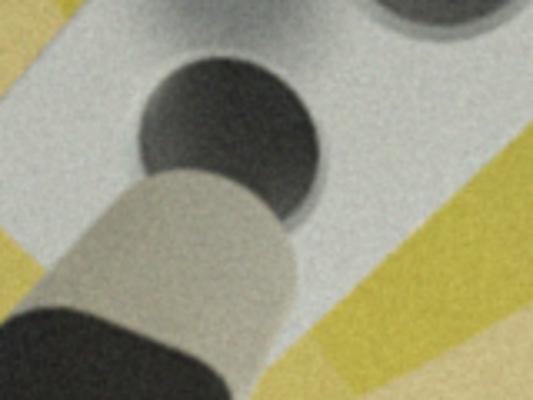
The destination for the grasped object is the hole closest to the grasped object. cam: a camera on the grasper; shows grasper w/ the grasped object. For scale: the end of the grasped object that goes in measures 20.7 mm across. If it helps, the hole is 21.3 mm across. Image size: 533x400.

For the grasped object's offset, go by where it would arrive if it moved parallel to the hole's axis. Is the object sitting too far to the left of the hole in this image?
No
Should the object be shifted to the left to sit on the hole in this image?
Yes
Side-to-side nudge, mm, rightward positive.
-4.1 mm
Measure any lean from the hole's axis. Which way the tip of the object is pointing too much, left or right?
It points too much to the left.
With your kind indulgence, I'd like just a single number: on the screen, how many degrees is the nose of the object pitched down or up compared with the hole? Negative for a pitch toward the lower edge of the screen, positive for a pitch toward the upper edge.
-3°
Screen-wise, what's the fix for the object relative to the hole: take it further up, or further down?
Take it further up on the screen.
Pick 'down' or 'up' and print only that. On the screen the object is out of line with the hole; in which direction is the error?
down
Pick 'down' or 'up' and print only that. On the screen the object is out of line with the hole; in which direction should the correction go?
up
